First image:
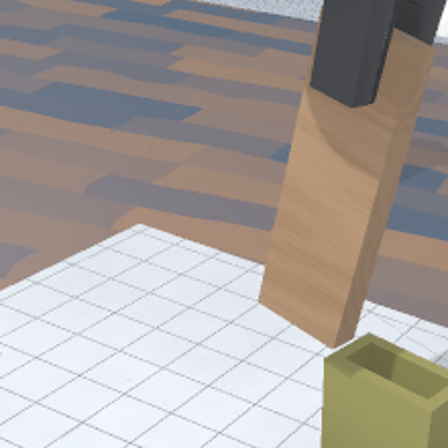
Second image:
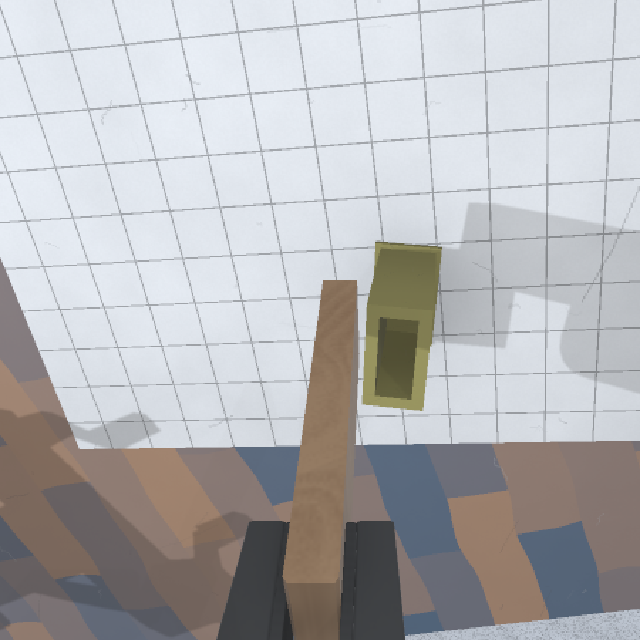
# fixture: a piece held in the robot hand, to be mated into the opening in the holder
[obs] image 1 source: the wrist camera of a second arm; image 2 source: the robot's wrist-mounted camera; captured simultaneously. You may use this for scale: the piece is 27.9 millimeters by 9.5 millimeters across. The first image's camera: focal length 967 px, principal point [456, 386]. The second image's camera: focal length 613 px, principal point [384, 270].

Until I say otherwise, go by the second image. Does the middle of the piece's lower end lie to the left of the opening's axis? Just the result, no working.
yes
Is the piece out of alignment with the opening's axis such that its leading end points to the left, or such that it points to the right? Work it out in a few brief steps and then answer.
Leading end at [342, 316]
50 mm back along its center line: [329, 458]
If it were straight, that would be at [306, 432]
The difference has a component of 27.6 px to the right
At about 4.49 px/mm, that's 27.6 / 4.49 = 6.1 mm
Its tail end leans asin(6.1 / 50) = 7° that way, so its leading end points to the left
Final answer: left
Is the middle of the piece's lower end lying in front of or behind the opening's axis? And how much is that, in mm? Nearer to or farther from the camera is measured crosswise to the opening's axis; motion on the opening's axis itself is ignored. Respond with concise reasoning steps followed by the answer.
The second image: leading end at [342, 316], opening at [396, 359]
The first image: leading end at [305, 322], opening at [398, 369]
Let g be the gap along the axis, d the offset away from the second image's camera, and s the offset to the right in the second image
s ≈ -19.0 mm
In the second image it looks -10.1 mm out along the axis: 0.57 g + 0.82 d + 0.07 s = -10.1
In the first image it looks 11.1 mm out along the axis: 0.84 g - 0.37 d + 0.4 s = 11.1
Solving: g = 13.4 mm, d = -20.0 mm
Final answer: in front, 20.0 mm
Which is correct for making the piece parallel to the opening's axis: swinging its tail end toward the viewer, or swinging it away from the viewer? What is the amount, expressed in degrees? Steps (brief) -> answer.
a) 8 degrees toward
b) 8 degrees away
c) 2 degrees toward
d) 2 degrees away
Leading end at [342, 316]
50 mm back along its center line: [329, 458]
If it were straight, that would be at [306, 432]
The difference has a component of 24.0 px away from the viewer
At about 3.41 px/mm, that's 24.0 / 3.41 = 7.0 mm
Its tail end leans asin(7.0 / 50) = 8° that way, so its leading end points toward the viewer
Final answer: a
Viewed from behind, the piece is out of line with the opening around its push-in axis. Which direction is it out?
Counterclockwise
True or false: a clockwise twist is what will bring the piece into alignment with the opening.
True
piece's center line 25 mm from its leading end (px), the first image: [324, 245]
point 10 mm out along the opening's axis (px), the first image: [401, 340]
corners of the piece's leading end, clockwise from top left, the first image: [260, 304], [279, 296], [349, 340], [332, 349]
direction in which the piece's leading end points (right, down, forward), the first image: [-0.29, 0.79, 0.54]
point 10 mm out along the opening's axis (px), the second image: [393, 378]
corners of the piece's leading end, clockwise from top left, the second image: [326, 280], [354, 280], [357, 350], [330, 350]
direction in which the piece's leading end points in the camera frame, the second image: [0.00, -0.58, 0.82]
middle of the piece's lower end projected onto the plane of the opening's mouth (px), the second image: [349, 294]
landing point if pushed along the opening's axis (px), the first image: [304, 362]
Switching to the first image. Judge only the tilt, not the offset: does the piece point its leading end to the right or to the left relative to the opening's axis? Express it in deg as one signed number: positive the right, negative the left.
-11
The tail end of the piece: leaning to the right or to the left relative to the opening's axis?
right
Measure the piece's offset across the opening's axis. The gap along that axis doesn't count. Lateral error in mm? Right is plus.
-27.6 mm
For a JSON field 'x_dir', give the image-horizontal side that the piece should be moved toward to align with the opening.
right
